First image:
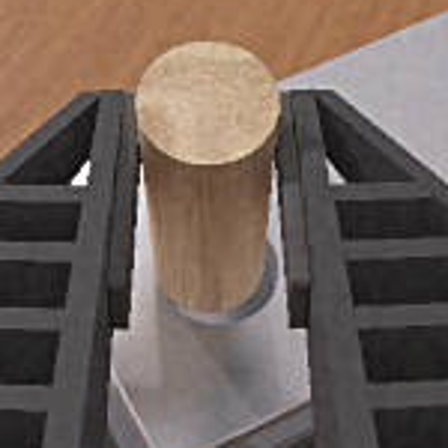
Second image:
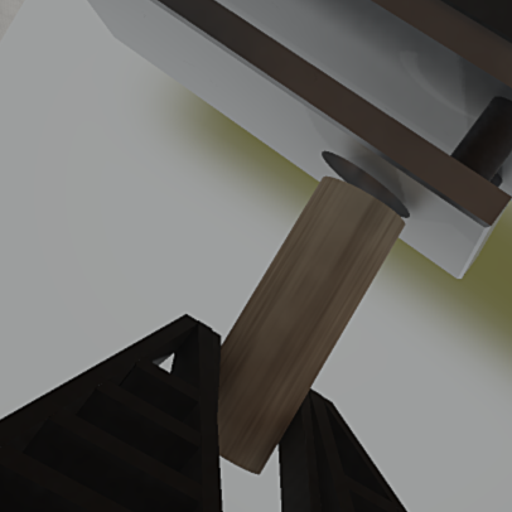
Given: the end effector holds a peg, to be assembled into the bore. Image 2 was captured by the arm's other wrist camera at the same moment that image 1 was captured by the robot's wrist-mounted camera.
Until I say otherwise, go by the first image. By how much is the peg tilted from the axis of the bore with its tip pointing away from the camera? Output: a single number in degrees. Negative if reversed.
4

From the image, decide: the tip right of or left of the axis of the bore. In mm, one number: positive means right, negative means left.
-1.0

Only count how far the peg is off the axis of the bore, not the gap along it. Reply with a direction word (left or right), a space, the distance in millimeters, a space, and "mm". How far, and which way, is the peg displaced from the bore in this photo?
left 1.0 mm

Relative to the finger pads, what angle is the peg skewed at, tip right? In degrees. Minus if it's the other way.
0

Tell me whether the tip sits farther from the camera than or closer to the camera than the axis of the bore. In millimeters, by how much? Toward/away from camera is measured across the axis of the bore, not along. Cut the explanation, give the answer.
closer, 0.5 mm
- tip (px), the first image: [208, 261]
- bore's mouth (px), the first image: [217, 267]
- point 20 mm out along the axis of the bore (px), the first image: [238, 176]
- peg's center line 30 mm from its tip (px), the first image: [207, 125]
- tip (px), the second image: [363, 201]
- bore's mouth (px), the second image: [365, 184]
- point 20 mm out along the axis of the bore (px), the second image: [266, 314]
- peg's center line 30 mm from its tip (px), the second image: [236, 416]
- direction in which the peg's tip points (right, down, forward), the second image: [0.52, -0.84, 0.14]
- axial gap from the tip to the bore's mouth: 1.8 mm
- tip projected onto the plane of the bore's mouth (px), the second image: [372, 190]
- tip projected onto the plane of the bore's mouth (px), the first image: [207, 269]
